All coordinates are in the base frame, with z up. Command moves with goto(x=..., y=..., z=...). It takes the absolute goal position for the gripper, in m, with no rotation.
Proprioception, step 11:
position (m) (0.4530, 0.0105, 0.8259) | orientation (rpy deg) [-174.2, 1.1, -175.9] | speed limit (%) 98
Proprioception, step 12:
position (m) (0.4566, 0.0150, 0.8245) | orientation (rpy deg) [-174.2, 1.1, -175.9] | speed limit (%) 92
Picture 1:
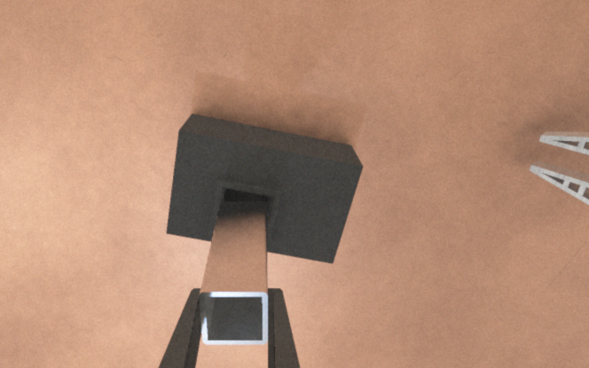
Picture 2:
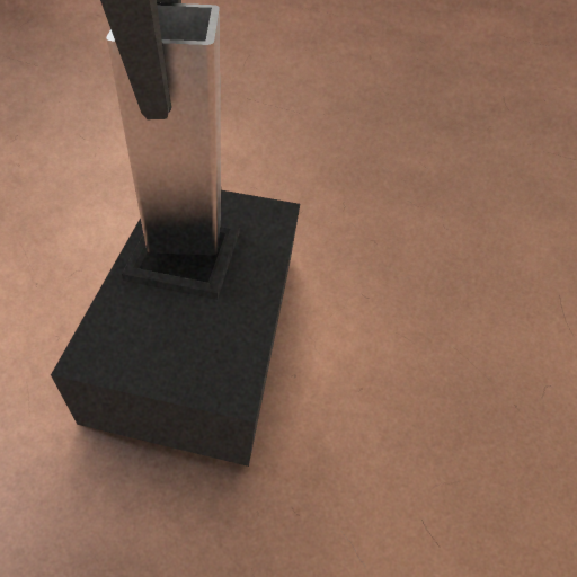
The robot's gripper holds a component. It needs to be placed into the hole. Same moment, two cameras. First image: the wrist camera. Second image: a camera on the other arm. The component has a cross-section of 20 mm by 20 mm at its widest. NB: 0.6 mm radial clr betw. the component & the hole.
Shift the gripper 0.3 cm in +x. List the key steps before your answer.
Now at (0.4566, 0.0150, 0.8245)
Move by (0.0030, 0.0000, 0.0000)
x: 0.4566 + 0.0030 = 0.4596
y: 0.0150 + 0.0000 = 0.0150
z: 0.8245 + 0.0000 = 0.8245
So: goto(x=0.4596, y=0.0150, z=0.8245)
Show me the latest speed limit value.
92%
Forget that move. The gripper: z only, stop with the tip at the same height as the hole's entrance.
goto(x=0.4566, y=0.0150, z=0.8159)
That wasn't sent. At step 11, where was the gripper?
(0.4530, 0.0105, 0.8259)
